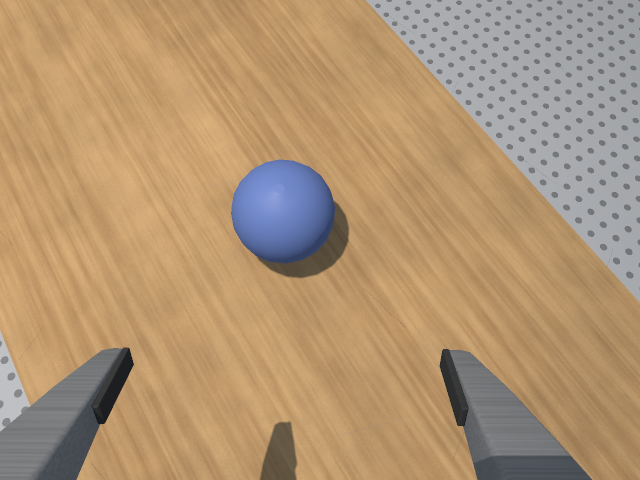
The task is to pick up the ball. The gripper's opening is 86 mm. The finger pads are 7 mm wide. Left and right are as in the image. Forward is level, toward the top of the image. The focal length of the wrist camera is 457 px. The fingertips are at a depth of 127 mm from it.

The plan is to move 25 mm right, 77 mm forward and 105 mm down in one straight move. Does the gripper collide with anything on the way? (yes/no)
yes

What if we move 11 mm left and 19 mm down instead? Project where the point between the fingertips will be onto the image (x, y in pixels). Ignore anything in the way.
(255, 362)

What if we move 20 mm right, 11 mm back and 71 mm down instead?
(346, 403)
